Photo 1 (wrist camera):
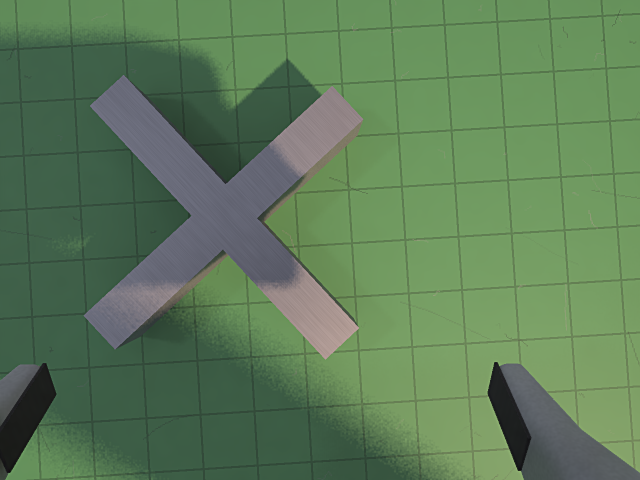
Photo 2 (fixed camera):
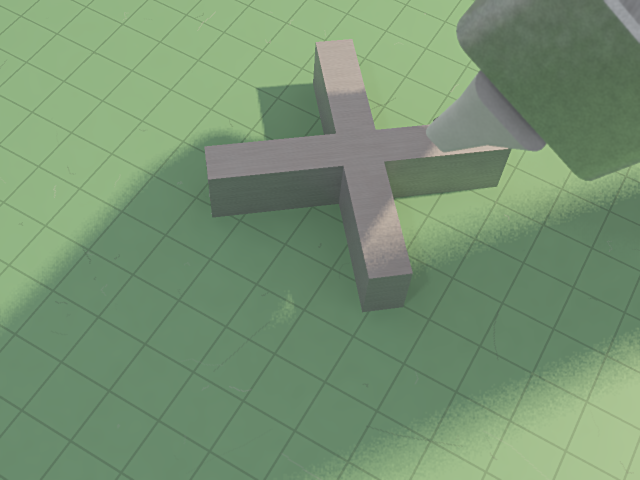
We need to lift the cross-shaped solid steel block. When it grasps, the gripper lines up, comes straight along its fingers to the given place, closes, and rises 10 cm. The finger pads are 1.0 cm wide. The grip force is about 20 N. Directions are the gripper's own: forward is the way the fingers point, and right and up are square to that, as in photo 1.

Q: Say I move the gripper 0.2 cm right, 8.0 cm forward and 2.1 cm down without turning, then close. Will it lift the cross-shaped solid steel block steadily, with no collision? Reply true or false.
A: false
